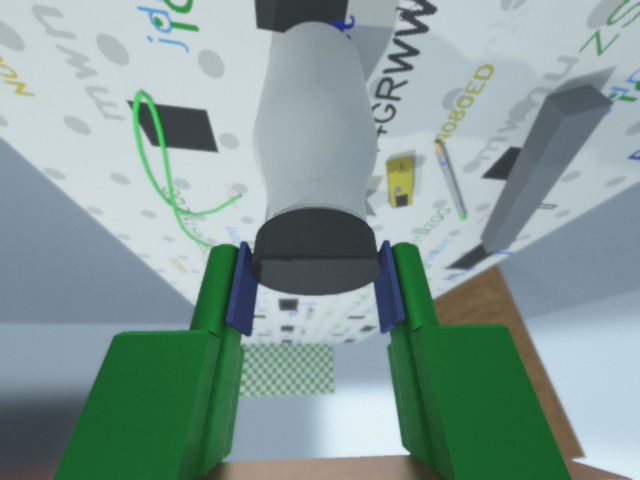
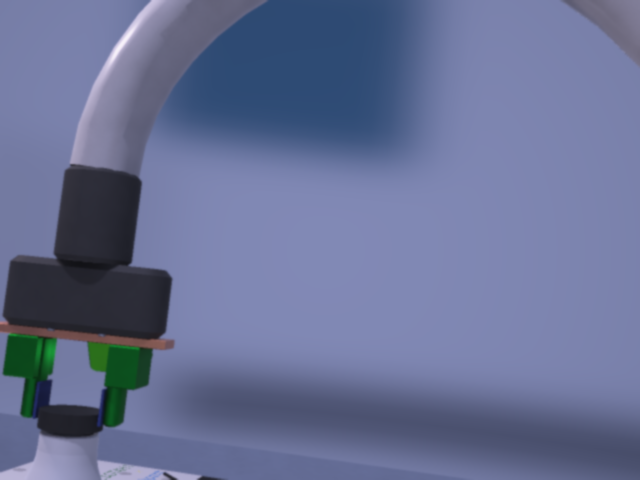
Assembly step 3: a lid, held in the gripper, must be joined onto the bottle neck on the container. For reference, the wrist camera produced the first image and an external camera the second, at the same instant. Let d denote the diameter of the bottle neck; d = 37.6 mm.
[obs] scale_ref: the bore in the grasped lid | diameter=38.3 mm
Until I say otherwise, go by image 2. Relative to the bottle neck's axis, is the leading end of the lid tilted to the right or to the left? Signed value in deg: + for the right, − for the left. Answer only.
0
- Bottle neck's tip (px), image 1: [316, 238]
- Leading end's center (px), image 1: [316, 244]
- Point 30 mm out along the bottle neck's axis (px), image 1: [317, 325]
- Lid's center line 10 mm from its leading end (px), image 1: [316, 270]
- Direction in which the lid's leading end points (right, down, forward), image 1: [-0.02, -0.85, 0.53]
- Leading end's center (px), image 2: [70, 428]
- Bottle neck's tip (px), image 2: [70, 432]
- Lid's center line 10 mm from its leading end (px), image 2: [72, 412]
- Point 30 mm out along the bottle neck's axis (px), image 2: [76, 386]
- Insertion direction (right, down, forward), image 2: [-0.10, 0.99, -0.08]
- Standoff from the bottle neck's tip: 2.6 mm
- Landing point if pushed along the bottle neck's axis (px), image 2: [69, 432]
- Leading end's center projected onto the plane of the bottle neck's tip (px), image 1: [315, 238]
